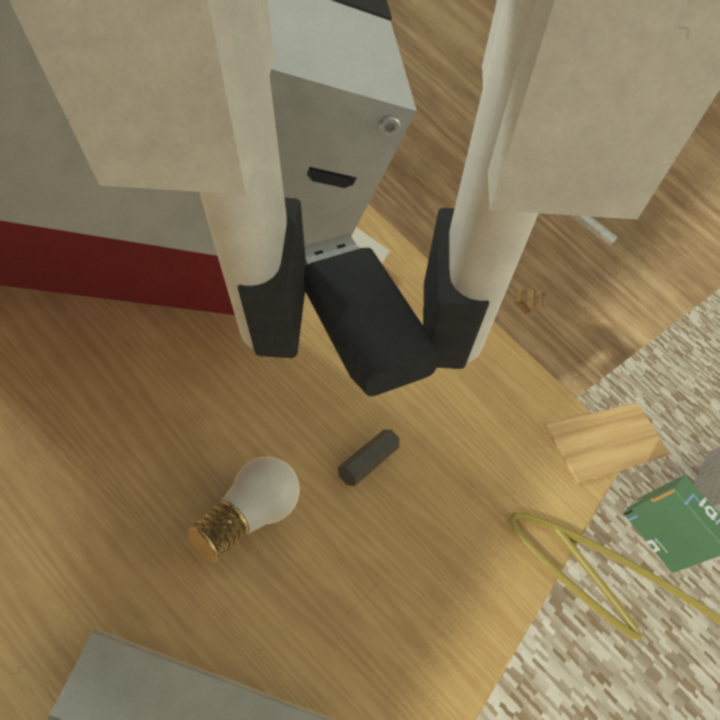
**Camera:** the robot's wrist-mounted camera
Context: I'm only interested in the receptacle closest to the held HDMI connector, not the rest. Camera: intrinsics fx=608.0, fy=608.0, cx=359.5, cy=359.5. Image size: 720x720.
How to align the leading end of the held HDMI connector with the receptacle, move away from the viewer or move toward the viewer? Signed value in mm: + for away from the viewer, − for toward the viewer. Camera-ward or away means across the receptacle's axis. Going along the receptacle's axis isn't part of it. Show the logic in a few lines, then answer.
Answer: Tip at (324, 246), receptacle at (330, 178)
Gap along the axis ≈ 23.6 mm
Pushed straight in, it lands at (316, 185)
Its miss has a component of 4.6 px away from the viewer
Scale that way ≈ 2.76 px/mm
Offset = 4.6 / 2.76 = 1.7 mm
So: -1.7
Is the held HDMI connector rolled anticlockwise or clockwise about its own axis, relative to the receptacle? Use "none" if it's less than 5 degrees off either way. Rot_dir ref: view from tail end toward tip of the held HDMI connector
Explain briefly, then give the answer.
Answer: Across its tip, its midline runs from (299, 253) to (349, 239)
Matched to the receptacle, that would run from (300, 245) to (347, 246)
So it's rolled about 21° anticlockwise
So: anticlockwise
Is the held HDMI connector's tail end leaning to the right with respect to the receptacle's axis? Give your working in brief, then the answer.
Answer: Tip at (324, 246)
30 mm back along its center line: (370, 322)
If it were straight, that would be at (337, 338)
The difference has a component of 35.0 px to the right
At about 4.22 px/mm, that's 35.0 / 4.22 = 8.3 mm
Its tail end leans asin(8.3 / 30) = 16° that way, so its tip points to the left
So: yes
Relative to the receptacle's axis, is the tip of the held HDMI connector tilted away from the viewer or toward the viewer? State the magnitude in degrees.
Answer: away, 5 degrees
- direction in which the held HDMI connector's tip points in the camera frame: [-0.39, -0.71, 0.58]
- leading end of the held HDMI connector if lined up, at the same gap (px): (340, 239)
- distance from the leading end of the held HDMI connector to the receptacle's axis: 4.7 mm
